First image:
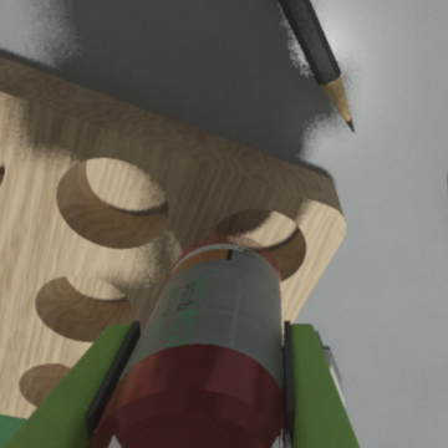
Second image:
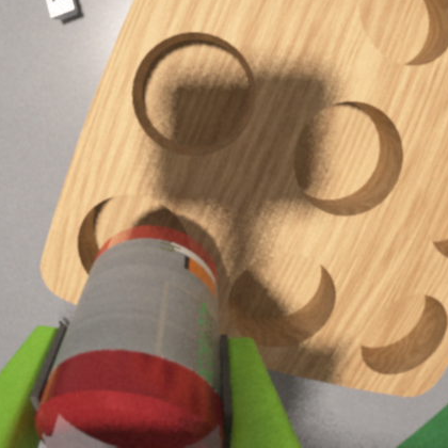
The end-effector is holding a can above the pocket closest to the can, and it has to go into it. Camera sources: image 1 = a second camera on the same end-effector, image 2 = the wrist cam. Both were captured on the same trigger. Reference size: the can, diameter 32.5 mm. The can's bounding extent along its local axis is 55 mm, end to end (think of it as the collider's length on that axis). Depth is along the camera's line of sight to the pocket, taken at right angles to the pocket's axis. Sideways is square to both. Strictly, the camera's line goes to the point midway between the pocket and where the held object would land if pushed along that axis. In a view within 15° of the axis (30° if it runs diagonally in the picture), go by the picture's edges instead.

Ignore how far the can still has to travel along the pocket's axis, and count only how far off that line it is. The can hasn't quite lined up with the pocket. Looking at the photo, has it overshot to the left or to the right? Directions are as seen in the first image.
It has overshot to the left.
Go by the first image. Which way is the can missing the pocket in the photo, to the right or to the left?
It's missing it to the left.
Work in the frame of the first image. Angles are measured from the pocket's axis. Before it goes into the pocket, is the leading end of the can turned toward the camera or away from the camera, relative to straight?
away
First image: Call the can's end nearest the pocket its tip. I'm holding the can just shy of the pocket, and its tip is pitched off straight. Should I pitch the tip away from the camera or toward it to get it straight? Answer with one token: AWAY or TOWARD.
TOWARD
